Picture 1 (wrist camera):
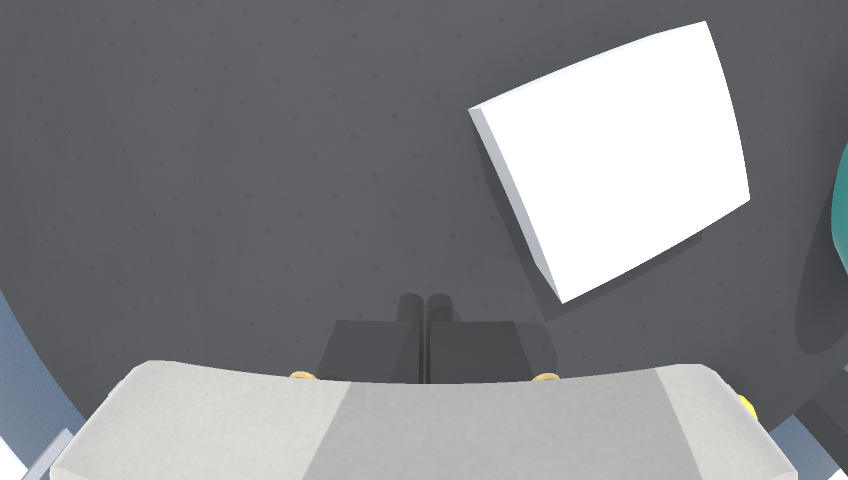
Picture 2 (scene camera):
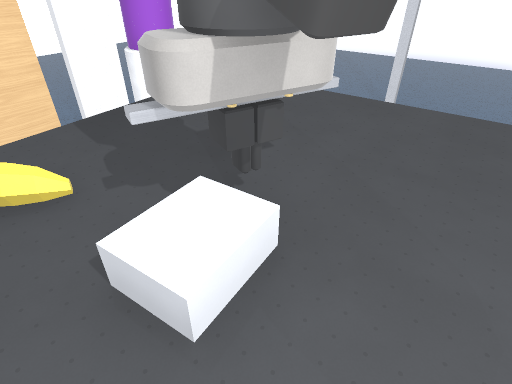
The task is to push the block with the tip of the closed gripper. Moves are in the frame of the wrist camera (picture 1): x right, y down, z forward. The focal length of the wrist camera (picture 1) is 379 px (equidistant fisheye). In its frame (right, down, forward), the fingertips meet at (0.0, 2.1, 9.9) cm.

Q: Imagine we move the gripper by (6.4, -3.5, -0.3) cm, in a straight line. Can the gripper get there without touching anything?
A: No

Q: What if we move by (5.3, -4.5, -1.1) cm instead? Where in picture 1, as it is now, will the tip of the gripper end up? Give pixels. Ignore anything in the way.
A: (625, 148)

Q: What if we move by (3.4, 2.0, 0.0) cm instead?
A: (542, 382)
